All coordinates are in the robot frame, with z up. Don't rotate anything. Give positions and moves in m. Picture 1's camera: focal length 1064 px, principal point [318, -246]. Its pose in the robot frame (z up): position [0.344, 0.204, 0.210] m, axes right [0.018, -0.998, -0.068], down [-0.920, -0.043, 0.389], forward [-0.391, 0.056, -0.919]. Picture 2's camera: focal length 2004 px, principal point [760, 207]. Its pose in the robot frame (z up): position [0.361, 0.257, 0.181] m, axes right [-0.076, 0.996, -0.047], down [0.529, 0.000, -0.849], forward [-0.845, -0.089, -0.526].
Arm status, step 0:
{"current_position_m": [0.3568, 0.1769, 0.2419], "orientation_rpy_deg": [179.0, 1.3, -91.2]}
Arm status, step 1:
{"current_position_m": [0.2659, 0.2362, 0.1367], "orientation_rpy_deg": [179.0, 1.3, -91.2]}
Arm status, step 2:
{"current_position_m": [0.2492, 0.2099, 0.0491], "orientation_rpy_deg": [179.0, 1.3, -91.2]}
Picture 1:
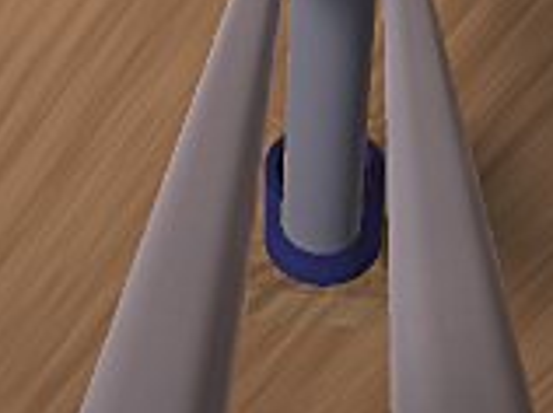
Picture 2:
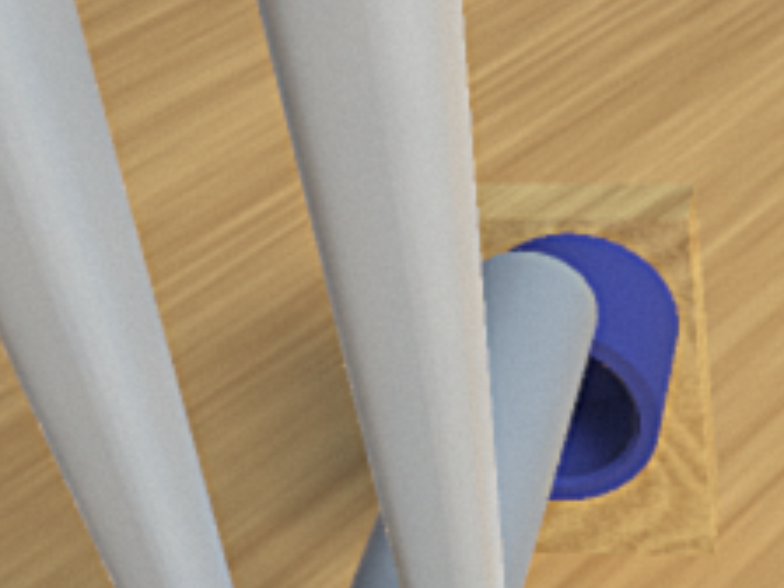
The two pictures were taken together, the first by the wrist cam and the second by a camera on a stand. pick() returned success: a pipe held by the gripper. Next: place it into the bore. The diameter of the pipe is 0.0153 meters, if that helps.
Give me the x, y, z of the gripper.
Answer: [0.2492, 0.2099, 0.0491]
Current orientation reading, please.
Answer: [179.0, 1.3, -91.2]
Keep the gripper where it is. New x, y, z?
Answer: [0.2492, 0.2099, 0.0491]
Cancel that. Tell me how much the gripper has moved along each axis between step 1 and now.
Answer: [-0.0167, -0.0263, -0.0876]
